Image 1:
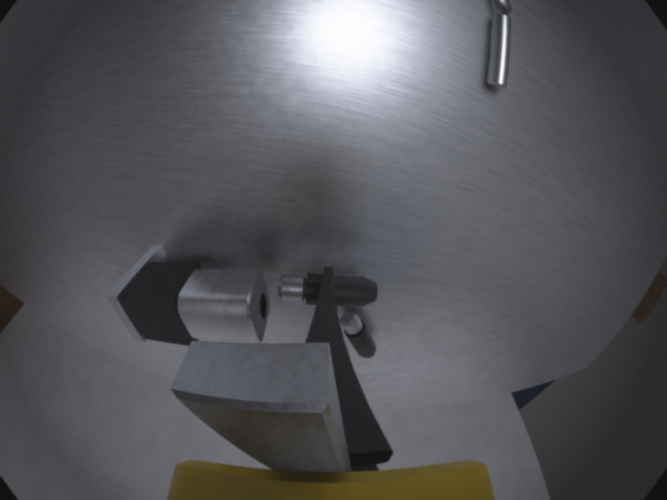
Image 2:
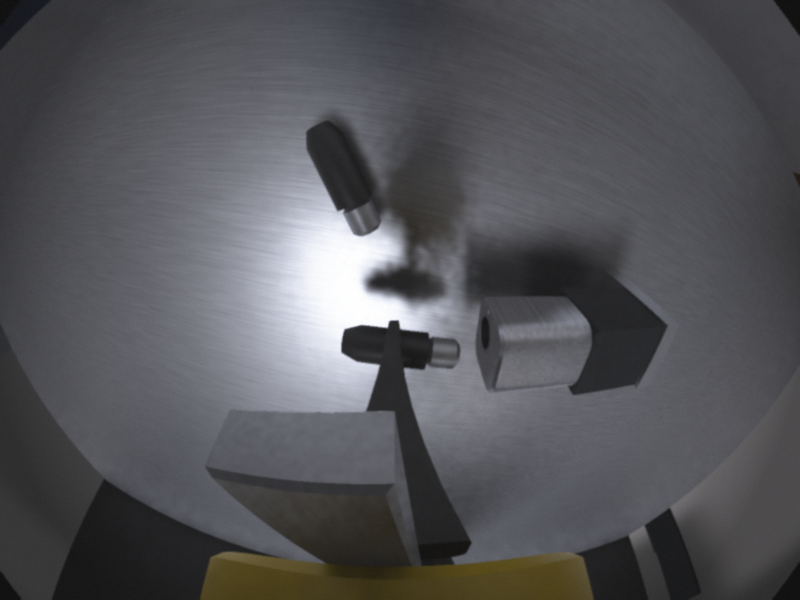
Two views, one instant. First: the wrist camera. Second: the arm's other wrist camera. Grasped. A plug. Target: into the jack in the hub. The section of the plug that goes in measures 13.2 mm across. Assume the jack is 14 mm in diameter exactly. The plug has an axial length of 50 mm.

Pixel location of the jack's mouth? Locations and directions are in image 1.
(263, 305)
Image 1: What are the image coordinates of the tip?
(279, 286)
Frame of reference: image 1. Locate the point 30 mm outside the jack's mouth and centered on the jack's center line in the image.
(318, 305)
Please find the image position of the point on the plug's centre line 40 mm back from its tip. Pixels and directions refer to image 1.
(356, 291)
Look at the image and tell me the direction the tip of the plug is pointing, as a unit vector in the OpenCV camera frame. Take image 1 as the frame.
[-0.99, -0.07, -0.10]
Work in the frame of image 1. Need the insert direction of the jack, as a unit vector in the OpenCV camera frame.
[-1.00, 0.03, -0.01]
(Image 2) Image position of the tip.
(457, 354)
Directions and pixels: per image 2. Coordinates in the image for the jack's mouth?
(485, 333)
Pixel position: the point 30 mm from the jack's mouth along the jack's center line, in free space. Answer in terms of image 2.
(412, 334)
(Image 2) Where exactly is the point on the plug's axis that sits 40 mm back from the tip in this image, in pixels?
(365, 343)
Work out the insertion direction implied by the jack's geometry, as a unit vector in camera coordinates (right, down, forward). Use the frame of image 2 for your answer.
[1.00, -0.01, -0.03]
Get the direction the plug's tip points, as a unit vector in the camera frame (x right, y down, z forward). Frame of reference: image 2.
[0.99, 0.12, 0.01]
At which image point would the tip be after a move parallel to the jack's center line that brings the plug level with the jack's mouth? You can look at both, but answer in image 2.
(480, 353)
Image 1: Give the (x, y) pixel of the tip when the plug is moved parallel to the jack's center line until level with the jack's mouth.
(259, 286)
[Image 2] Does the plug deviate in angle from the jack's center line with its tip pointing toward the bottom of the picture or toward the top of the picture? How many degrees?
down, 7.1 deg
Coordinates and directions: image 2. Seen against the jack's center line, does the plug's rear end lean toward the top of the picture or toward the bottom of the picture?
up
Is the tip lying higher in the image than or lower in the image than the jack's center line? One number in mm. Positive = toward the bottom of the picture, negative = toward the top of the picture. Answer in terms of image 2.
8.8
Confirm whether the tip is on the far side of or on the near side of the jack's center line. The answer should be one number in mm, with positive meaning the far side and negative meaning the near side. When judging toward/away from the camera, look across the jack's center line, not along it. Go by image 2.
8.6
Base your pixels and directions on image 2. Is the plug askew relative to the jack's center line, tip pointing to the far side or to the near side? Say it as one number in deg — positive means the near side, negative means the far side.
-3.3
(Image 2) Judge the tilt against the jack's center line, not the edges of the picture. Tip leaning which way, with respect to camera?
Away from the camera.
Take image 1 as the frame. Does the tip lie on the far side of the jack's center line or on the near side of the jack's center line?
near side
